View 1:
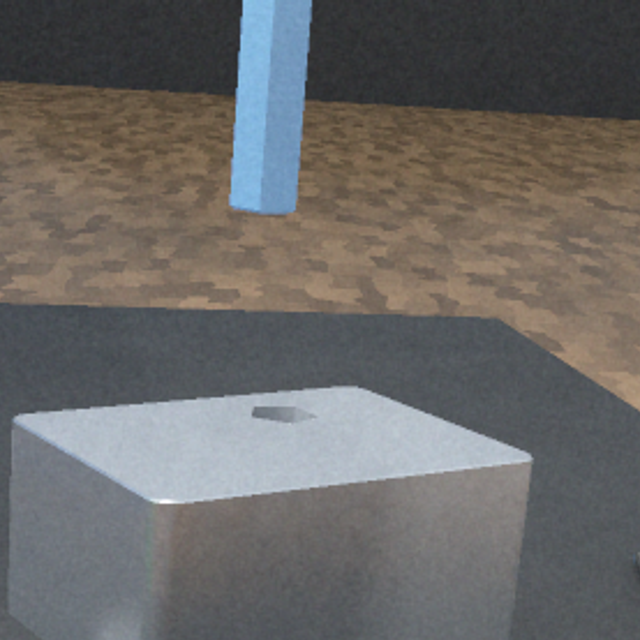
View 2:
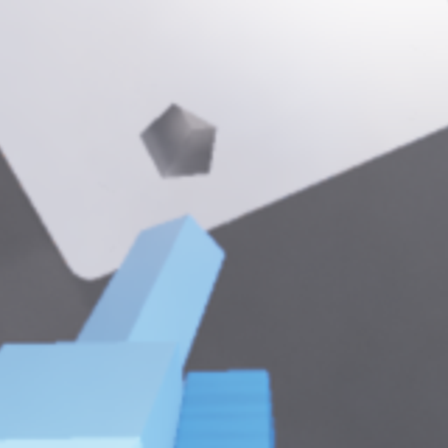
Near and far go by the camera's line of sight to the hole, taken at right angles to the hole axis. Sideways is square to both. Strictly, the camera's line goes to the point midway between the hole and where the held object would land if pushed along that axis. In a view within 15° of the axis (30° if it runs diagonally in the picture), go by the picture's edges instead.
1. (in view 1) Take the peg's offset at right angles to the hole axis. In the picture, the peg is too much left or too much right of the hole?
Too much left
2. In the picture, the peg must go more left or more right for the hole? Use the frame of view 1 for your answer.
More right
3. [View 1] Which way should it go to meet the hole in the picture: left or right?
Right
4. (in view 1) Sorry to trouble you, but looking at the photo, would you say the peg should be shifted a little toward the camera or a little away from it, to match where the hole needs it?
toward
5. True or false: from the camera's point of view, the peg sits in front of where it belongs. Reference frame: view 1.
False
